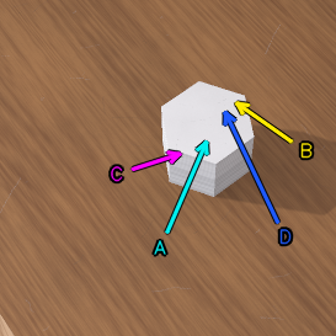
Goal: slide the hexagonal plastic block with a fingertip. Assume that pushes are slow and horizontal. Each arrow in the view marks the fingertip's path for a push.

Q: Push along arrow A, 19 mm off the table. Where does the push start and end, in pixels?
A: From [167, 231] to [206, 142]

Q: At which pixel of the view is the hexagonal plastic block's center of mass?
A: [206, 139]

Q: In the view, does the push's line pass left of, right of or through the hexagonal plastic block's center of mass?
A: Through it

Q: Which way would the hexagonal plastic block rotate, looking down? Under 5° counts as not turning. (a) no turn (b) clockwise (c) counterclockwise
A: a
